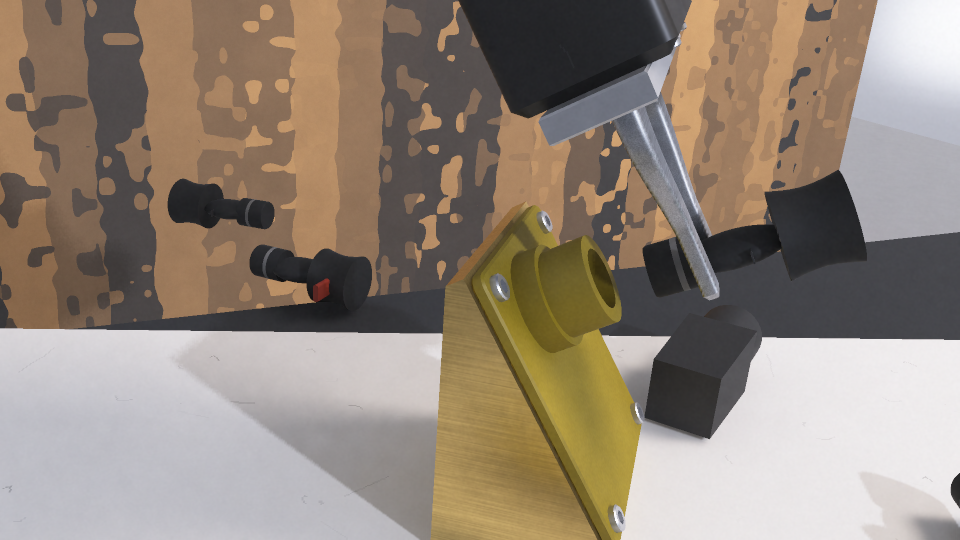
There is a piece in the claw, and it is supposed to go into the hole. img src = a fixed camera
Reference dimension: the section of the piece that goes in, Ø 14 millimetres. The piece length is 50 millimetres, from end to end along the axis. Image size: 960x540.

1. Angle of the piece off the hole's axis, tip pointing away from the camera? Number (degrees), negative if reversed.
-5
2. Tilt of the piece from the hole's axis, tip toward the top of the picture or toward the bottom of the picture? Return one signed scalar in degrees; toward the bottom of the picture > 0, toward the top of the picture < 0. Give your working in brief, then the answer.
Tip at [650, 272]
50 mm back along its center line: [851, 215]
If it were straight, that would be at [846, 198]
The difference has a component of 18.0 px toward the bottom of the picture
At about 4.19 px/mm, that's 18.0 / 4.19 = 4.3 mm
Its back end leans asin(4.3 / 50) = 5° that way, so its tip points toward the top of the picture
So: -5
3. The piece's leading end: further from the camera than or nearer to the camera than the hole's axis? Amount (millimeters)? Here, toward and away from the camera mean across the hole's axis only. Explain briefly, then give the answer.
Tip at [650, 272], hole at [601, 278]
Gap along the axis ≈ 9.6 mm
Pushed straight in, it lands at [616, 285]
Its miss has a component of 10.8 px further from the camera
Scale that way ≈ 0.98 px/mm
Offset = 10.8 / 0.98 = 11.0 mm
So: Further, 11.0 mm
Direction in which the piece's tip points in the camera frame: [-0.91, 0.27, 0.30]
